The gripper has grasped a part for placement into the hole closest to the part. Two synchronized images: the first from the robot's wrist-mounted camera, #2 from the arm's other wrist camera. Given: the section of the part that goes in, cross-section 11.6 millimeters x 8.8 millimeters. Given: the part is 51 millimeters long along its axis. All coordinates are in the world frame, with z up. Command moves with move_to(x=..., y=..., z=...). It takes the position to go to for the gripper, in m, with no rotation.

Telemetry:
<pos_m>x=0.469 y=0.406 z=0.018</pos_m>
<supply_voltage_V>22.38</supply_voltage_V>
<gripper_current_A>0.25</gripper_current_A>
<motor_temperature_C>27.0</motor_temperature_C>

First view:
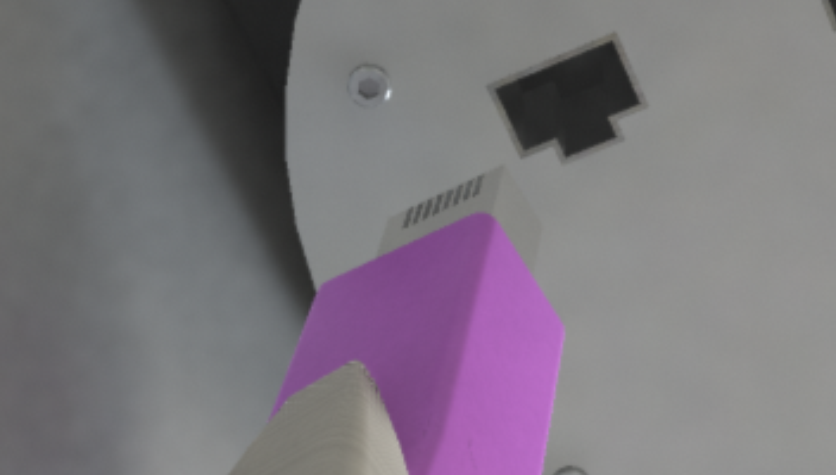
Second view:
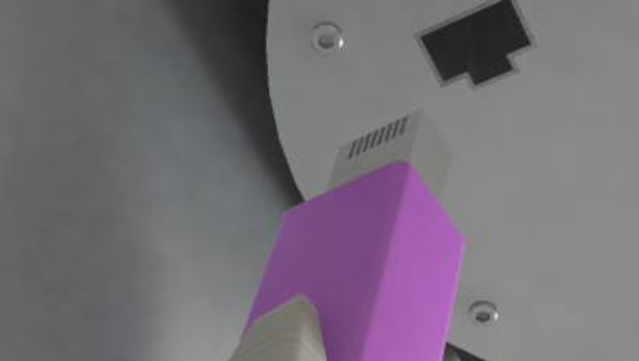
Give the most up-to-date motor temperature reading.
27.0 C
